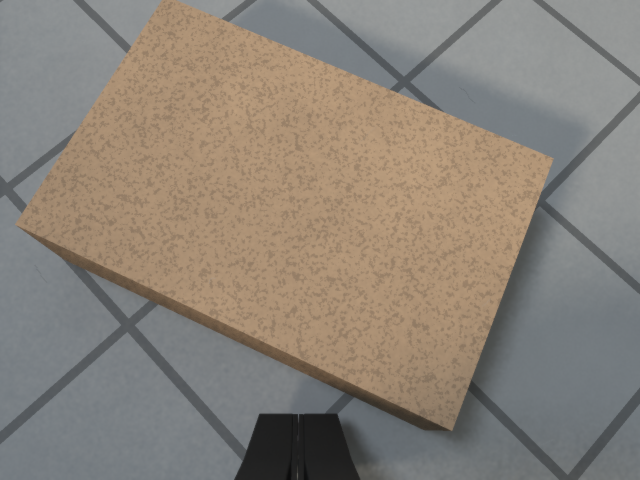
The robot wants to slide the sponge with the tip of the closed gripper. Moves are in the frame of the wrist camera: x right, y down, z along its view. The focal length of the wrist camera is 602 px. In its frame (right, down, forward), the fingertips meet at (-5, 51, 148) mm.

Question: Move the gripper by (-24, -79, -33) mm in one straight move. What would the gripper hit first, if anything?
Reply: The sponge
